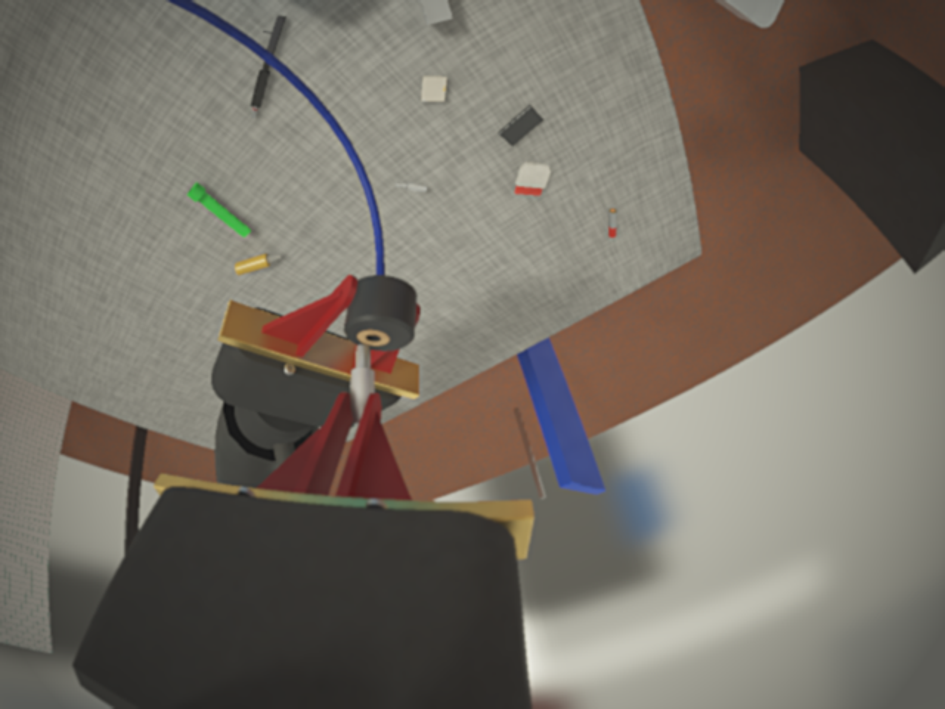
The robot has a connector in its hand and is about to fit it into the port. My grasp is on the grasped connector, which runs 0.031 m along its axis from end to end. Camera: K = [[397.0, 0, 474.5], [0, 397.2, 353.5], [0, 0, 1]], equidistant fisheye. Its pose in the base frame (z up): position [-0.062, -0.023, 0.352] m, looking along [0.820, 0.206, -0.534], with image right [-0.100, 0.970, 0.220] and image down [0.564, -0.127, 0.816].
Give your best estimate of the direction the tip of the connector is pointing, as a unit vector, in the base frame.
[-0.15, 0.11, -0.98]
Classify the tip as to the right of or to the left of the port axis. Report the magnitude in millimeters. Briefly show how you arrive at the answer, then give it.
Tip at [363, 345], port at [373, 338]
Gap along the axis ≈ 0.3 mm
Pushed straight in, it lands at [363, 345]
Its miss has a component of 8.7 px to the left
Scale that way ≈ 2.64 px/mm
Offset = 8.7 / 2.64 = 3.3 mm
=> 3.3 mm left
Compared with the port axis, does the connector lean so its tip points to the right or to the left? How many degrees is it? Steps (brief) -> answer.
Tip at [363, 345]
20 mm back along its center line: [362, 395]
If it were straight, that would be at [358, 395]
The difference has a component of 4.2 px to the right
At about 2.74 px/mm, that's 4.2 / 2.74 = 1.5 mm
Its back end leans asin(1.5 / 20) = 4° that way, so its tip points to the left
=> 4° left
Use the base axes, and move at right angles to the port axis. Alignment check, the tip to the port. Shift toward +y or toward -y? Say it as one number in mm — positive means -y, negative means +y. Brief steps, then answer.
Move to the right ≈ 3.3 mm, along [0.19, 0.97, 0.16]
Move further from the camera ≈ -6.9 mm, along [0.97, -0.16, -0.19]
y: 3.3 × 0.97 + -6.9 × -0.16 = 4.3 mm
=> -4.3
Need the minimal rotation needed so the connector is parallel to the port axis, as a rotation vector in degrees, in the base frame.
[5, 0, -1]
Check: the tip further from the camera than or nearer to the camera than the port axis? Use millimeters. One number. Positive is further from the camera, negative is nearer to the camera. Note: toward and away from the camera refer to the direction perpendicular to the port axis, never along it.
6.9
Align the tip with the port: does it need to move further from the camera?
No
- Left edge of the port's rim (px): [365, 337]
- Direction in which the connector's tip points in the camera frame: [-0.09, -0.90, 0.43]
